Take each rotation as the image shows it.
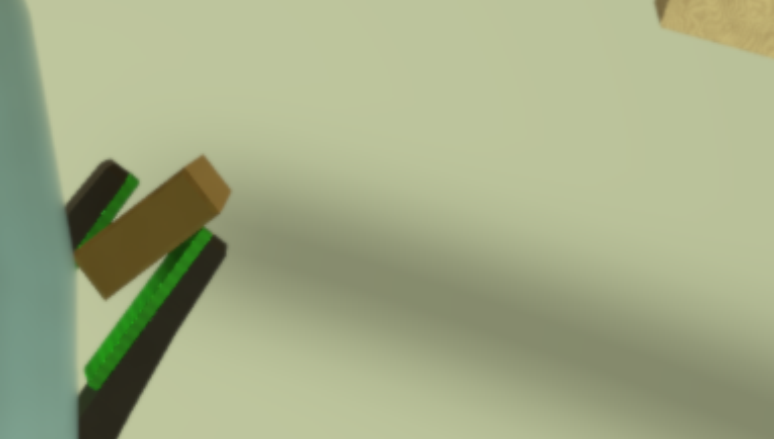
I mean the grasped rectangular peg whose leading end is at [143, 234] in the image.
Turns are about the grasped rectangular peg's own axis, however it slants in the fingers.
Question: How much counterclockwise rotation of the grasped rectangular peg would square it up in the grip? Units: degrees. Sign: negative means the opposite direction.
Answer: 15.4

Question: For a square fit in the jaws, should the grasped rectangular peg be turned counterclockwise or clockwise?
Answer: Counterclockwise
